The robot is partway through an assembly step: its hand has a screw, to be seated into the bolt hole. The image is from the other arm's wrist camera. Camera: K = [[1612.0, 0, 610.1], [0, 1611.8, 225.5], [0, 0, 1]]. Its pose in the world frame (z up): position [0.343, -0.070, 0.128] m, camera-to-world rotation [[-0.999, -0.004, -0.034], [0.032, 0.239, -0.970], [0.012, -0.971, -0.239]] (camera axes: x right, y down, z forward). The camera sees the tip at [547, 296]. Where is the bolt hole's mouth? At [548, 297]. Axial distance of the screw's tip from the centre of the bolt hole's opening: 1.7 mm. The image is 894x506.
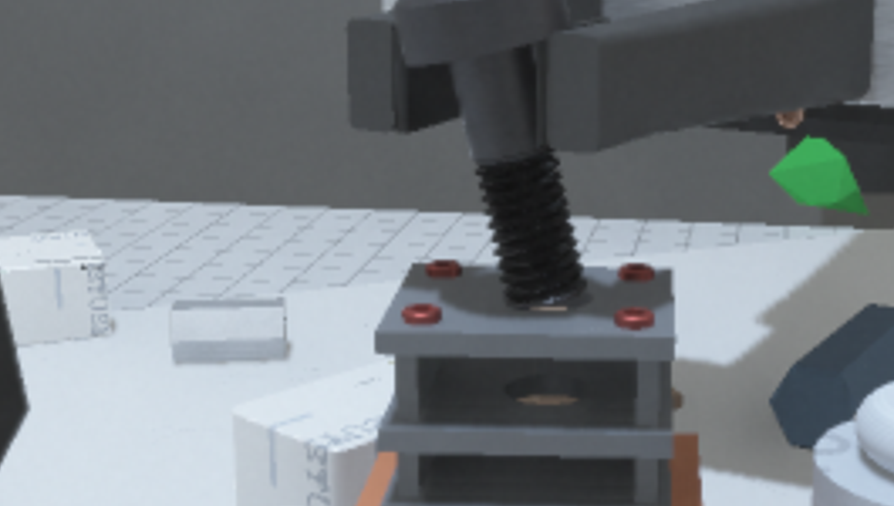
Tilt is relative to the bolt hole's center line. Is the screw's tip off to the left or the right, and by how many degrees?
The right, 13°
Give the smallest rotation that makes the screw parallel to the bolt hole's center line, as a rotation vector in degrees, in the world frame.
[-1, -13, 0]
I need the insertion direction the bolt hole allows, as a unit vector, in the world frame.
[0.00, 0.00, -1.00]
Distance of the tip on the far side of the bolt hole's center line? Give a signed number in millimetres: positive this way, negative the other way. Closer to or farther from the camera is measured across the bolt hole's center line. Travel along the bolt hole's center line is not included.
-5.1
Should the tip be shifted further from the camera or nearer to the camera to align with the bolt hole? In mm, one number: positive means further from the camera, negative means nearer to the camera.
+5.1
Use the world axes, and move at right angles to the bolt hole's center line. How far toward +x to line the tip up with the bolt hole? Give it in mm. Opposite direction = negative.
-0.1
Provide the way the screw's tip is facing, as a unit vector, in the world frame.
[-0.22, 0.02, -0.97]
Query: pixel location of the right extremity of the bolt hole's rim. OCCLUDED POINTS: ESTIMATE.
[593, 297]
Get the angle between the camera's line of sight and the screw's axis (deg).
75
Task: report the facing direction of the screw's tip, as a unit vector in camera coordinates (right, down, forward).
[0.21, 0.95, 0.22]
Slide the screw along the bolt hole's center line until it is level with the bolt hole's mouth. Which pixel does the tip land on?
[547, 307]
